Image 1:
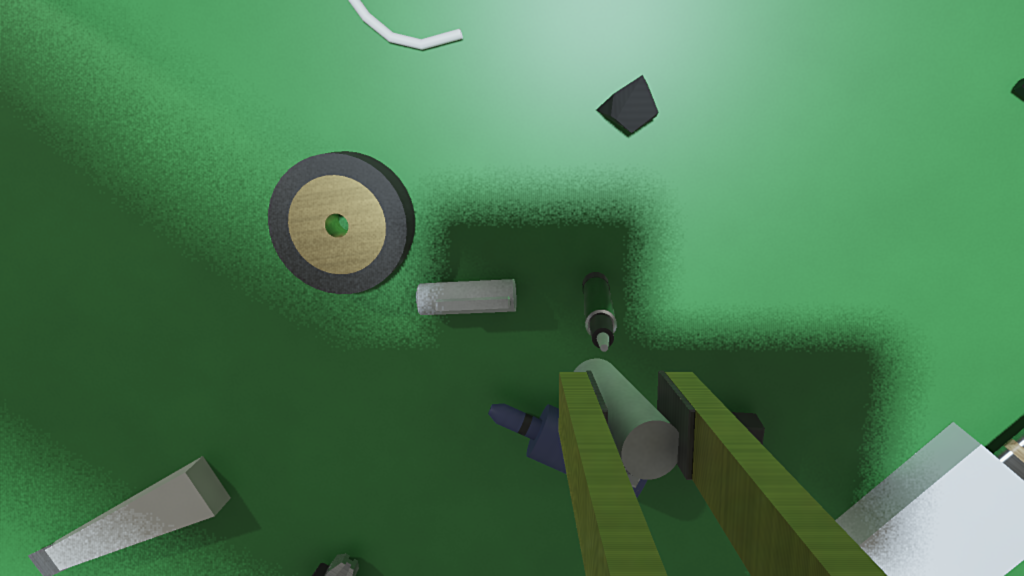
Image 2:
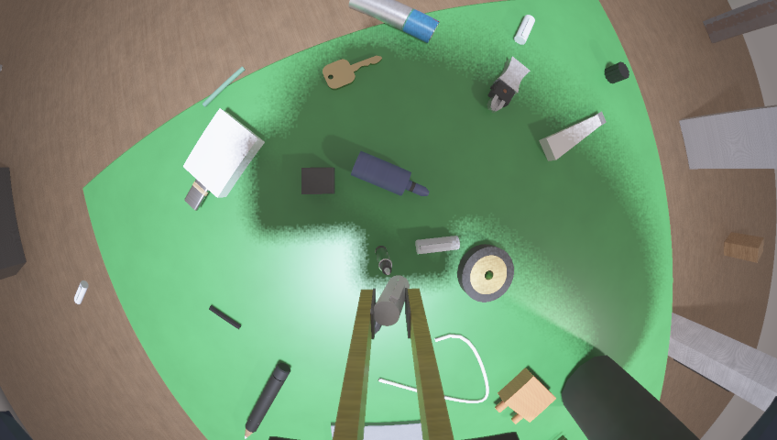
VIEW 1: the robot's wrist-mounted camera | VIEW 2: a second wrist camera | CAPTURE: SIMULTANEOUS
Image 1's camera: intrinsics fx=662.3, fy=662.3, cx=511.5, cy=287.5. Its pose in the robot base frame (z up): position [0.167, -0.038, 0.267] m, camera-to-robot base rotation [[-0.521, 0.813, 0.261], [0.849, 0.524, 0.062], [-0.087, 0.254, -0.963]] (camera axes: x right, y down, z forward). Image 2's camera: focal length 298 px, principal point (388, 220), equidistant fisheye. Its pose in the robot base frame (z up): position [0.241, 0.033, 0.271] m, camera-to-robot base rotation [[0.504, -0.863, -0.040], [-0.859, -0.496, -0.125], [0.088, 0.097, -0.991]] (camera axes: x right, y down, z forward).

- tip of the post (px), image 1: (604, 347)
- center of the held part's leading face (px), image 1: (593, 382)
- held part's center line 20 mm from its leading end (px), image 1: (627, 421)
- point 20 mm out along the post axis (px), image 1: (608, 380)
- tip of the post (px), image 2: (388, 273)
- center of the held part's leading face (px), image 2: (398, 285)
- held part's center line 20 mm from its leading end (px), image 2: (391, 302)
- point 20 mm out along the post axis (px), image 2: (391, 284)
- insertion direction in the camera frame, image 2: [-0.09, -0.10, 0.99]
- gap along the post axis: 21 mm
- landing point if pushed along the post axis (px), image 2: (393, 273)
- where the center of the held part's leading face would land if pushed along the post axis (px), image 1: (590, 347)

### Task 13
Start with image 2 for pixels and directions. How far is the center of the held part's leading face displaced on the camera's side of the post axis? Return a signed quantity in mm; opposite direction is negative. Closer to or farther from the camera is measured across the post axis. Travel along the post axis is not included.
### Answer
-1

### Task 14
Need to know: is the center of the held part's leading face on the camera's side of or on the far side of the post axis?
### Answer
far side

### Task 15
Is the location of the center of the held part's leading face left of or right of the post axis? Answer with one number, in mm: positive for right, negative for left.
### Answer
3

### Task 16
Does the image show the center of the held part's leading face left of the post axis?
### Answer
no

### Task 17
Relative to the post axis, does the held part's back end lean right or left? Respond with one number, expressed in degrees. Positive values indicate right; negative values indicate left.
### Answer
-16
